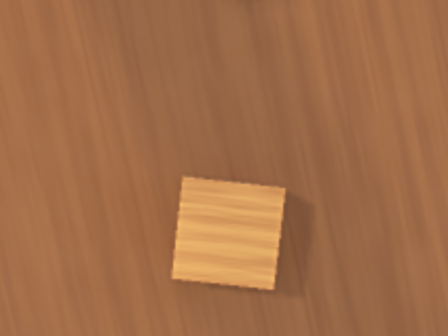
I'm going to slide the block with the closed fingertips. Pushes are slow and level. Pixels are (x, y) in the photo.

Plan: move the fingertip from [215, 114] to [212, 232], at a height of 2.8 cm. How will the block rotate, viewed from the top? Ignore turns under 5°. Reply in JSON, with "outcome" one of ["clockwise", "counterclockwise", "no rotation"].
{"outcome": "counterclockwise"}
